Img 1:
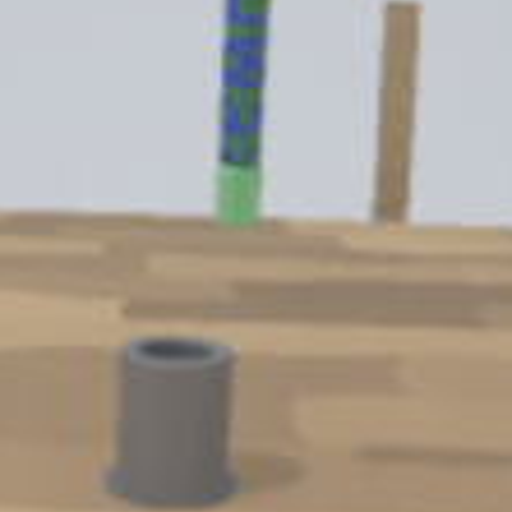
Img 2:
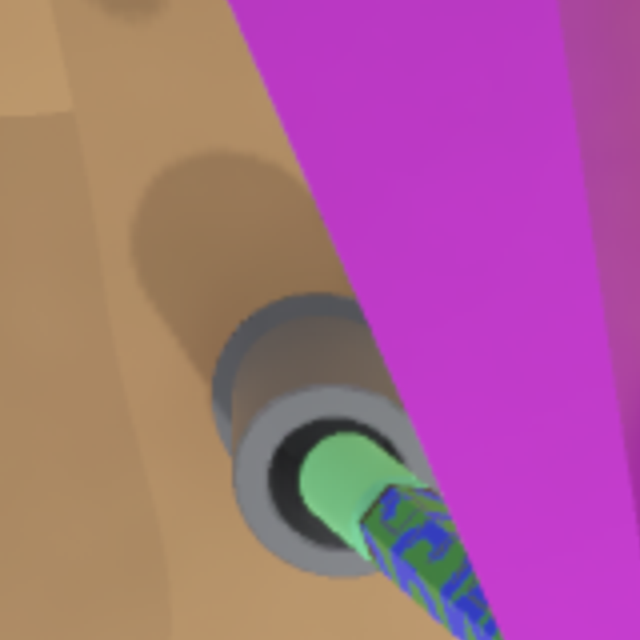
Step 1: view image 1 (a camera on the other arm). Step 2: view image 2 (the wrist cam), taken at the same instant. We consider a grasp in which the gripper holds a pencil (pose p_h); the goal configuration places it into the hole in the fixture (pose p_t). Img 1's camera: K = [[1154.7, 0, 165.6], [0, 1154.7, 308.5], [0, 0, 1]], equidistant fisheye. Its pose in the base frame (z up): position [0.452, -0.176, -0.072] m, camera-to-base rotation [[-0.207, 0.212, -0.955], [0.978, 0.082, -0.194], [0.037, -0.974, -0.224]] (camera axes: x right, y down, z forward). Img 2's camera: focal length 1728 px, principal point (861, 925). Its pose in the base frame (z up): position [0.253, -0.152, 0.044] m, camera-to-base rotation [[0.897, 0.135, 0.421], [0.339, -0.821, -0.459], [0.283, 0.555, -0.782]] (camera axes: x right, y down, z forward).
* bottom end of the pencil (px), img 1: (236, 220)
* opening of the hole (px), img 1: (176, 349)
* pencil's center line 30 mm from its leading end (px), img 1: (245, 47)
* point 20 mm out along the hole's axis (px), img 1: (181, 228)
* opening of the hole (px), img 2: (339, 485)
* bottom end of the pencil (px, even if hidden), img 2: (338, 473)
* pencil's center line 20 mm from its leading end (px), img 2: (454, 569)
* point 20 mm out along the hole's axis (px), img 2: (350, 568)
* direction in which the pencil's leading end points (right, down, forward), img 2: [-0.61, -0.52, 0.60]
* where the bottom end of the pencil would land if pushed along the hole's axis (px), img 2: (328, 391)
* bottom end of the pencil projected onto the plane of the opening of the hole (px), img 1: (230, 349)
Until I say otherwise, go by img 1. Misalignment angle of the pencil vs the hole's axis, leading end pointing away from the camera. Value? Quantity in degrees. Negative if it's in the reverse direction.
22
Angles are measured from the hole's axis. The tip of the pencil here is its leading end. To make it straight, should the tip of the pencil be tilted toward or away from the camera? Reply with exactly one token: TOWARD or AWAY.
TOWARD
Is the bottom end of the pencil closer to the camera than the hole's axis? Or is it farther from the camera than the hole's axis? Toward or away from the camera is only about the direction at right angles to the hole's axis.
farther
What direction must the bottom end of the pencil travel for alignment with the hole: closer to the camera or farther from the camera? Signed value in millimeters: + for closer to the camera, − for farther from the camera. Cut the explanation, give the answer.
1.2
